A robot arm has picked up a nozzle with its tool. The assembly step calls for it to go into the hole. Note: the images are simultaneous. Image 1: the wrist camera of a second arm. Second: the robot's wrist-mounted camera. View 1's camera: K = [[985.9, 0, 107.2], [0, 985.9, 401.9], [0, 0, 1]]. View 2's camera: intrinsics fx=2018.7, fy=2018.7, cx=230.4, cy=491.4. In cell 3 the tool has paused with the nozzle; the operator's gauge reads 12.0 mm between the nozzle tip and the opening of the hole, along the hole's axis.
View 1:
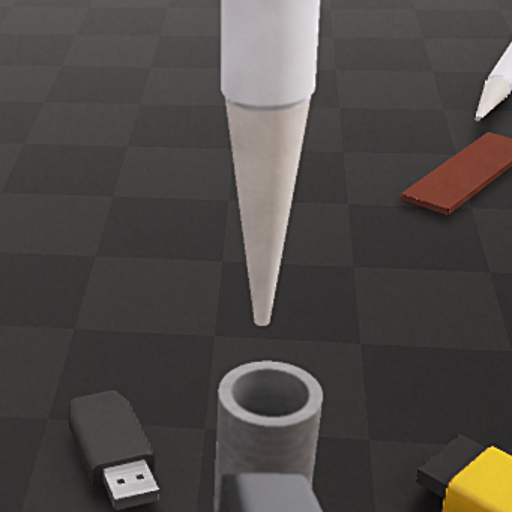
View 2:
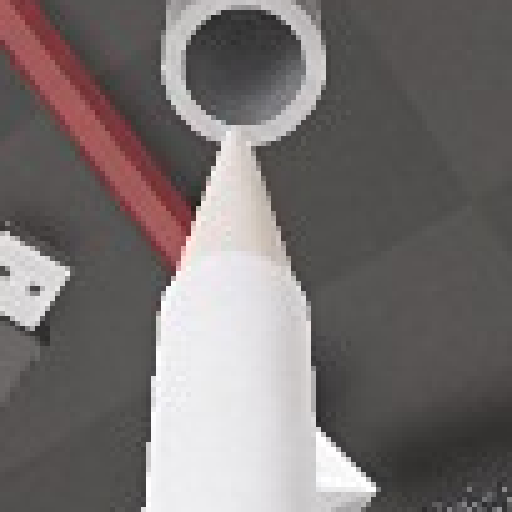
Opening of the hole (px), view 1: [270, 392]
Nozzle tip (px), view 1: [262, 321]
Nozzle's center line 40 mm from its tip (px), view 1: [268, 62]
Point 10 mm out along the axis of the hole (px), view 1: [274, 341]
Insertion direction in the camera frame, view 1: [0.04, 0.77, 0.63]
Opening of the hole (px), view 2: [243, 67]
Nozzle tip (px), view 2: [236, 138]
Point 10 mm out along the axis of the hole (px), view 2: [244, 101]
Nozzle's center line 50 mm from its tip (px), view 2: [233, 404]
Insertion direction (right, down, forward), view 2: [0.00, -0.51, 0.86]
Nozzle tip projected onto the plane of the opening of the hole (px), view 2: [236, 96]
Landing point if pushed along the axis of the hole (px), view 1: [257, 382]

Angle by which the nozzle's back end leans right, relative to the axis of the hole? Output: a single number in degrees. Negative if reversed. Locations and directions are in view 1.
-2

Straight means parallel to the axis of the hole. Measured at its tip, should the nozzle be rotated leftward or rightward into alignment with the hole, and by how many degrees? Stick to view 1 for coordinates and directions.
Leftward, 2°

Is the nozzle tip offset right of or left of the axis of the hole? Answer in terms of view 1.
Left

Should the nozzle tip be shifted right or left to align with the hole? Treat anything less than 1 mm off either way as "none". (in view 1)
Right

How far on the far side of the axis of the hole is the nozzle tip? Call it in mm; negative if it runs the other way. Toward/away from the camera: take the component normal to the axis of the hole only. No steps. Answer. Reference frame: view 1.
2.2

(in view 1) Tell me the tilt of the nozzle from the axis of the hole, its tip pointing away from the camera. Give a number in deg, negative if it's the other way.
-2

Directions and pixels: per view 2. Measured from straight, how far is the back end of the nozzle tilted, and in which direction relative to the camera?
3°, away from the camera

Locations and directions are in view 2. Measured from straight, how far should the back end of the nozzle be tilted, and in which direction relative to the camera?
3°, toward the camera
